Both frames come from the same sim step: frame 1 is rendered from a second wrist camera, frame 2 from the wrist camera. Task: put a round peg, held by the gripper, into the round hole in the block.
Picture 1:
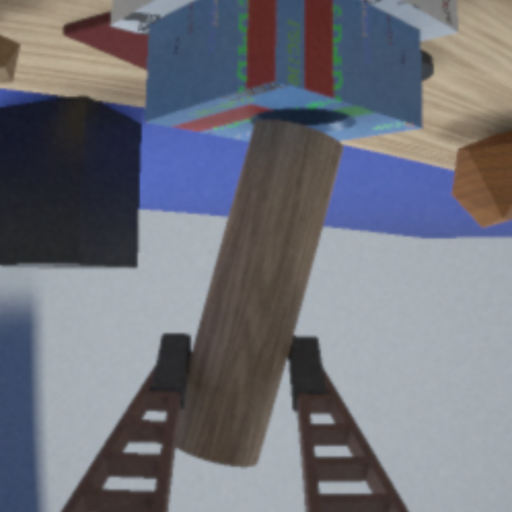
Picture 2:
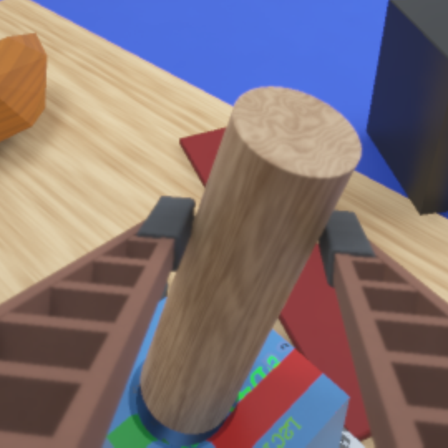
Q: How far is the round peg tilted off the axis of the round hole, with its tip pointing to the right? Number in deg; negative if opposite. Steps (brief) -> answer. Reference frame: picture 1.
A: Tip at (298, 136)
50 mm back along its center line: (252, 308)
If it were straight, that would be at (296, 314)
The difference has a component of 43.9 px to the left
At about 3.62 px/mm, that's 43.9 / 3.62 = 12.1 mm
Its rear end leans asin(12.1 / 50) = 14° that way, so its tip points to the right
Answer: 14
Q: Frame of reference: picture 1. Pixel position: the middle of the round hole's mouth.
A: (302, 121)
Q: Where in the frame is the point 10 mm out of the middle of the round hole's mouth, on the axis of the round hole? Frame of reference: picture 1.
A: (302, 155)
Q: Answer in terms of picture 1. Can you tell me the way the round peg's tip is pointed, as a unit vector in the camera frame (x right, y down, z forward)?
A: [0.26, -0.96, -0.05]
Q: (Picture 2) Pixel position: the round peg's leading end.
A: (187, 382)
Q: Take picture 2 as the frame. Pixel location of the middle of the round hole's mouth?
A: (184, 391)
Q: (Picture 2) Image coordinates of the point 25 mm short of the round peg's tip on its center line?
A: (211, 328)
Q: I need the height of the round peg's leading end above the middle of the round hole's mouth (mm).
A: 4.4 mm
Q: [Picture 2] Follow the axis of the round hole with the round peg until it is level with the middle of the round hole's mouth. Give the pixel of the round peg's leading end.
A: (188, 392)
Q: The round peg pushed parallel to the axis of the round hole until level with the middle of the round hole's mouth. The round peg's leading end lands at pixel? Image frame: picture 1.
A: (298, 121)
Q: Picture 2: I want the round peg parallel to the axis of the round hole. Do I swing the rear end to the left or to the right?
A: Left
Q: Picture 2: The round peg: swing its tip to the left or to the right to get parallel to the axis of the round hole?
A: Right
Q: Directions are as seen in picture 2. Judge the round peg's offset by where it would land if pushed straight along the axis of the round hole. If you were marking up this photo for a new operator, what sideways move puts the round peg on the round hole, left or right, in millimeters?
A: Left, 1.1 mm
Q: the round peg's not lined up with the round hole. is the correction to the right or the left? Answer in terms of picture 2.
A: to the left
